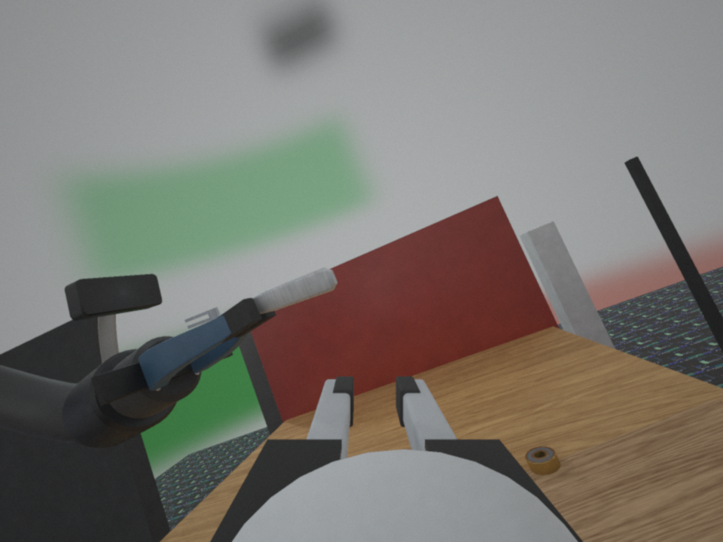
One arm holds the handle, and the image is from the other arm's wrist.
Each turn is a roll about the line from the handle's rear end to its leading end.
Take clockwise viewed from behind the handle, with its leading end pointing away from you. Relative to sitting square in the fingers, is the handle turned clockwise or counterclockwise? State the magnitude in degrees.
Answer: clockwise, 9°
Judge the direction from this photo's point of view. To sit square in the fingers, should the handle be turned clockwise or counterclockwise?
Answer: clockwise
